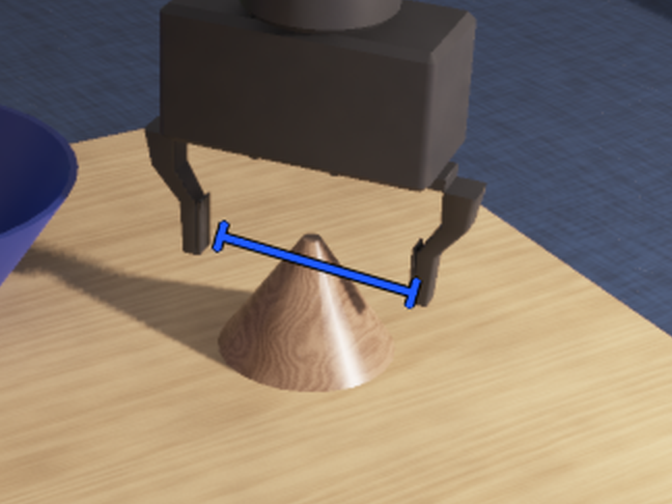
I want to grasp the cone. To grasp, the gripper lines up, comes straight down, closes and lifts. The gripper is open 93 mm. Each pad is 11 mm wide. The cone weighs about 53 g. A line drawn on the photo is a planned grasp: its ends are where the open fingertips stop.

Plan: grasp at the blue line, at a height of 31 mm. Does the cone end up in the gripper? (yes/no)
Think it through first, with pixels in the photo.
Open fingertips: (220, 236) and (412, 293)
Way in: clear.
The fingers overlap it by 13 mm from their tips.
They meet a corner or a slope.
That's too steep for friction to hold.
Answer: no
